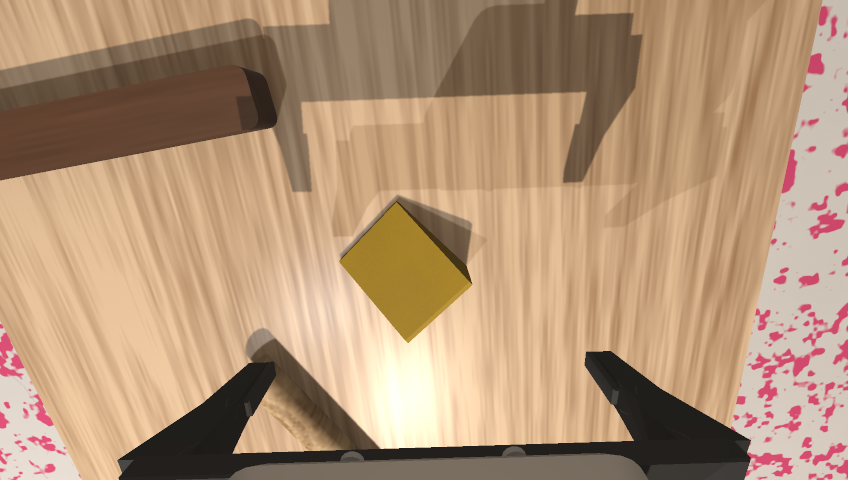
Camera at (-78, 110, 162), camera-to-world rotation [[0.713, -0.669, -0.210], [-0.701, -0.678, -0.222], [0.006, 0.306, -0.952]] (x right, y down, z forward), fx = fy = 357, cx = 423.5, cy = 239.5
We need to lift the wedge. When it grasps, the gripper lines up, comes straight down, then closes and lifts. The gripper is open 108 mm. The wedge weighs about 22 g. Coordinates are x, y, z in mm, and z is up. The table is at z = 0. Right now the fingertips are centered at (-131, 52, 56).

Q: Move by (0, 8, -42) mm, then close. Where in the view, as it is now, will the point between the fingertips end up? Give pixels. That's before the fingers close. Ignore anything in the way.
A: (415, 294)

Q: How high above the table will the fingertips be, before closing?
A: 14 mm

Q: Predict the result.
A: It slips out of the fingers as they lift.

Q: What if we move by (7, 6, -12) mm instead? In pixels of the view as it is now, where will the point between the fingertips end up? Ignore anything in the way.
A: (431, 319)

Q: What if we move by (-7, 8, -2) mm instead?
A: (398, 357)

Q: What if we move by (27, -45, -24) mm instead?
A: (548, 353)

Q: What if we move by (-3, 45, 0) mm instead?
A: (325, 284)

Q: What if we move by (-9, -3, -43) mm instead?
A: (417, 320)
